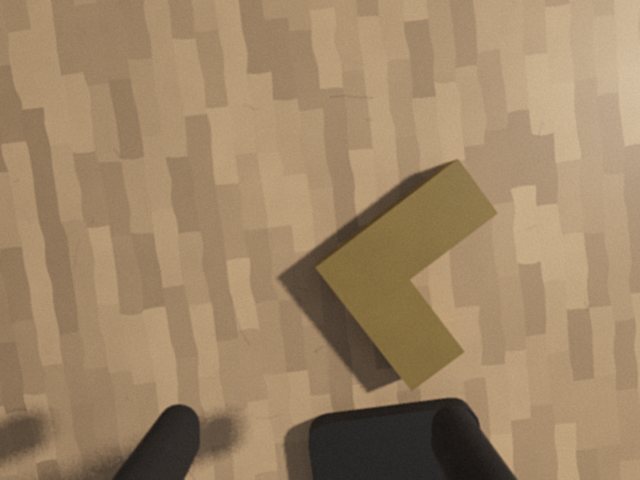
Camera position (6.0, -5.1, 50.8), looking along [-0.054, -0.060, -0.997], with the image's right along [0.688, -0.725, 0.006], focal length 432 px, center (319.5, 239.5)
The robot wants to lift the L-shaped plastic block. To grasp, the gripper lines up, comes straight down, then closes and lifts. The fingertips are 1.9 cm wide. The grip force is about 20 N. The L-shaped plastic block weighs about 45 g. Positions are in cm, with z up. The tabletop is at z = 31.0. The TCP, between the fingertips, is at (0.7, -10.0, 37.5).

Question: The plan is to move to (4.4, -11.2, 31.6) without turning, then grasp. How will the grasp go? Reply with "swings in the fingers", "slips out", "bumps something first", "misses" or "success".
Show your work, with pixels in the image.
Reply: Open fingertips: (310, 323) and (471, 324)
Their height above the table: 0.6 cm
Way in: clear.
The fingers overlap it by 0.8 cm from their tips.
Width at the pads: 4.1 cm
Once gripped, the pads press on it head-on.
Weight: about 45 g
Center of mass: (404, 271), 2.3 cm horizontally from the middle of where it's gripped
The pads can hold that.
Answer: success

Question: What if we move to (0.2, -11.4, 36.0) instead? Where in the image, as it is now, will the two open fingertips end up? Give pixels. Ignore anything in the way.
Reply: (232, 442) and (436, 442)

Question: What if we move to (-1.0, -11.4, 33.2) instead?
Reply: (225, 428) and (397, 428)

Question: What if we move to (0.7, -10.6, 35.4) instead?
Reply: (228, 410) and (425, 410)
